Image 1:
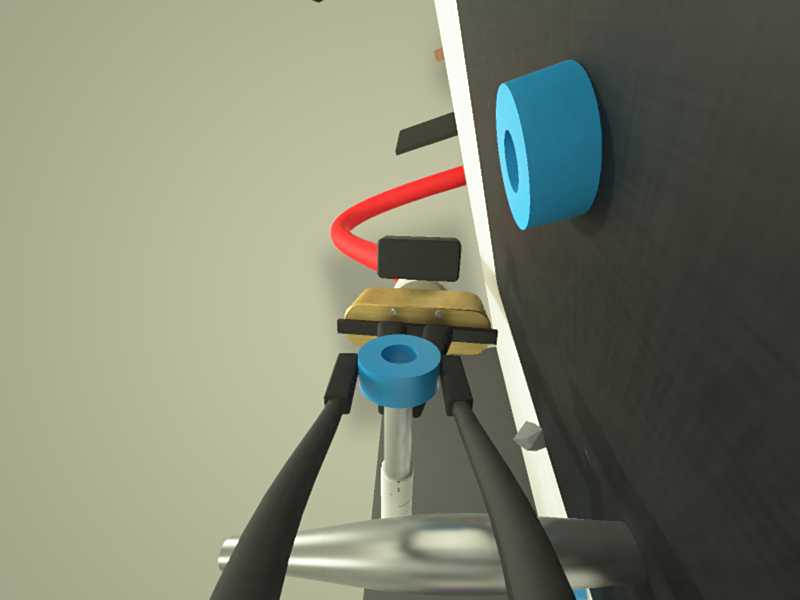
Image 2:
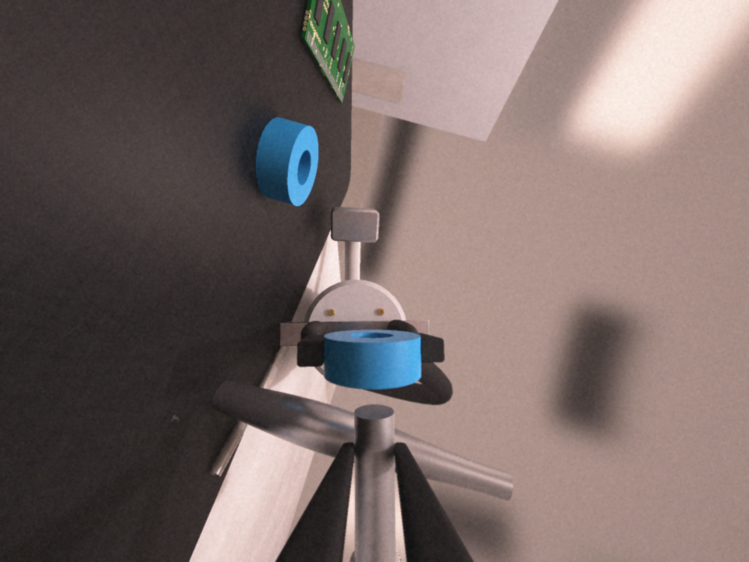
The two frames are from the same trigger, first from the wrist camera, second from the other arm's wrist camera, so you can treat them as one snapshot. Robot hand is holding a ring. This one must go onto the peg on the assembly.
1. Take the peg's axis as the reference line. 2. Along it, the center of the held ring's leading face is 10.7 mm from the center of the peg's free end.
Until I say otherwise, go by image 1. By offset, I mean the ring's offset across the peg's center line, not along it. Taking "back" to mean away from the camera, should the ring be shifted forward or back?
back

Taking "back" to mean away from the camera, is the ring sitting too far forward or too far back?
too far forward
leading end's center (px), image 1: (399, 381)
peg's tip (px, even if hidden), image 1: (398, 393)
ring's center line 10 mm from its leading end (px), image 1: (399, 361)
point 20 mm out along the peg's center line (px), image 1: (399, 355)
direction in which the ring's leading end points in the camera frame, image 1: [-0.01, 0.93, 0.36]
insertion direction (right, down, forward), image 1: [-0.02, 0.93, 0.37]
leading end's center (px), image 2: (372, 374)
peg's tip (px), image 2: (374, 411)
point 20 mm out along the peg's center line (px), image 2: (373, 349)
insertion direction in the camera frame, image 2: [0.01, 1.00, -0.07]
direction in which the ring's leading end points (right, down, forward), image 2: [0.00, 1.00, -0.06]
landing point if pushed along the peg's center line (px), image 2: (372, 405)
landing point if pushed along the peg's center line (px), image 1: (398, 401)

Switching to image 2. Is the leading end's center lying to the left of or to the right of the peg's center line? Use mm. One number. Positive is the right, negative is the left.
-0.5

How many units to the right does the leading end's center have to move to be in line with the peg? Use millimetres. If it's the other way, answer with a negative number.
+0.5
